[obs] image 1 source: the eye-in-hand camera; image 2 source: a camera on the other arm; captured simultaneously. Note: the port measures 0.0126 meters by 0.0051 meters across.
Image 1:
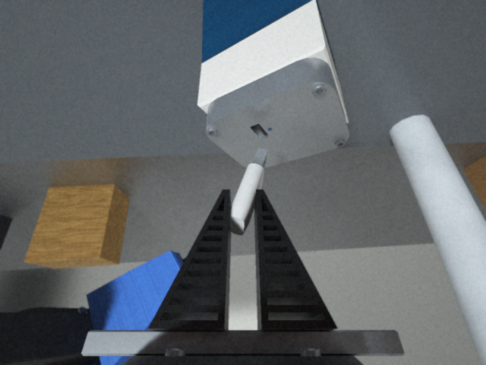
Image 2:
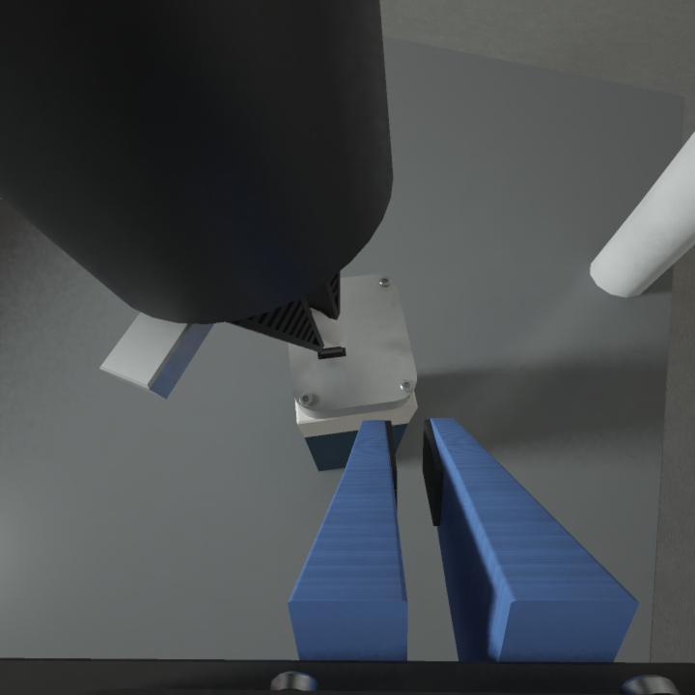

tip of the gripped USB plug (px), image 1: (262, 157)
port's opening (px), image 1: (260, 132)
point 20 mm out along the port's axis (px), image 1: (261, 167)
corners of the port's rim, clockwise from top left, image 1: (249, 127), (258, 123), (270, 137), (261, 140)
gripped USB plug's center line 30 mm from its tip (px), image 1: (243, 208)
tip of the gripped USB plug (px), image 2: (333, 338)
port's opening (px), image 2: (331, 352)
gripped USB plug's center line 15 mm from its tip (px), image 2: (319, 329)
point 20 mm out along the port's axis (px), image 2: (329, 332)
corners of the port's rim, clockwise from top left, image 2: (316, 349), (345, 345), (347, 356), (318, 359)
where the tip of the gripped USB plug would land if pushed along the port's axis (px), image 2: (334, 352)
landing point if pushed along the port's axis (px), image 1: (261, 133)
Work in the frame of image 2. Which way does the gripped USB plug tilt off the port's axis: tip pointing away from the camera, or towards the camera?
away
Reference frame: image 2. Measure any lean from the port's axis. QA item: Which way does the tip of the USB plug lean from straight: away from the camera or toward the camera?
The tip leans 10° away from the camera.
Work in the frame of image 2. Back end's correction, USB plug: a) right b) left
a
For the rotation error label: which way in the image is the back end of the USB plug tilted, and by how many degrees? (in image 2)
Left, 19°
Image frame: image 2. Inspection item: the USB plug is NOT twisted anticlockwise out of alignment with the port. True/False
True
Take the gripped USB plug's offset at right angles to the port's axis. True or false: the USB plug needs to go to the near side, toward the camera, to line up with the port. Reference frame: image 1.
True
